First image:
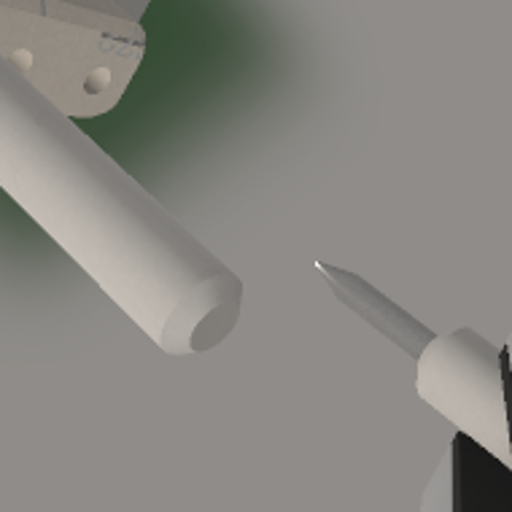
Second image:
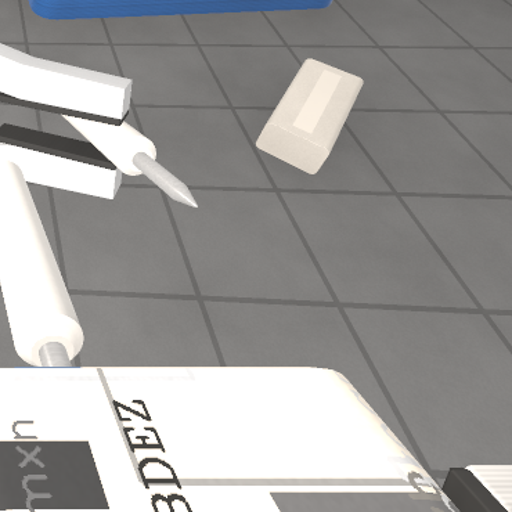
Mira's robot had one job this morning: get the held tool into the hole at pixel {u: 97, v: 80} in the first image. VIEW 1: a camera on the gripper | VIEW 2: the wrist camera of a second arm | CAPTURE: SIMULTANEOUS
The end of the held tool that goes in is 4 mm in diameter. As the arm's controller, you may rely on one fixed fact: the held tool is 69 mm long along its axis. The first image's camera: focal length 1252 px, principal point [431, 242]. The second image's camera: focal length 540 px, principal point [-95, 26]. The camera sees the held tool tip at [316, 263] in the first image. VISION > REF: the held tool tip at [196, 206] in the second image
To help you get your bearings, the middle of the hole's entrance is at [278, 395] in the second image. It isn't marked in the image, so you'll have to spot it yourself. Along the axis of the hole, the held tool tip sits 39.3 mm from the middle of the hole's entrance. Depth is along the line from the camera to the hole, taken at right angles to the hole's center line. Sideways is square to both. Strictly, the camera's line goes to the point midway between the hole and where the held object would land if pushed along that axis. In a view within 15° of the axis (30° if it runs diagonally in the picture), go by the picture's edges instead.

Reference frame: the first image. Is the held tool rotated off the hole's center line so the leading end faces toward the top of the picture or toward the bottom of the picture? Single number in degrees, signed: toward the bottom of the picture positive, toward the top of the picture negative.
3
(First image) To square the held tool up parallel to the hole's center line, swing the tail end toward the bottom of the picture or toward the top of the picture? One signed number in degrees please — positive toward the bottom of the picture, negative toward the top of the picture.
3
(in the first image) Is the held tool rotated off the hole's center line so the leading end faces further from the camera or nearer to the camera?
further
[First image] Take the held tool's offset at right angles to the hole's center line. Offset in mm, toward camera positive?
-9.1 mm
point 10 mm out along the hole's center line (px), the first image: [141, 120]
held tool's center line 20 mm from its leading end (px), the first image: [423, 345]
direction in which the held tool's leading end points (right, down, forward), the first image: [-0.71, -0.50, 0.50]
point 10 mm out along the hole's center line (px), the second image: [234, 333]
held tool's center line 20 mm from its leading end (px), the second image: [144, 163]
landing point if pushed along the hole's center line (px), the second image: [347, 385]
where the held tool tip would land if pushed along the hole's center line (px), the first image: [135, 100]
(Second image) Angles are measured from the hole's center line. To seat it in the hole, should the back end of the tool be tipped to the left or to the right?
right
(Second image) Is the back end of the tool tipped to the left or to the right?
left
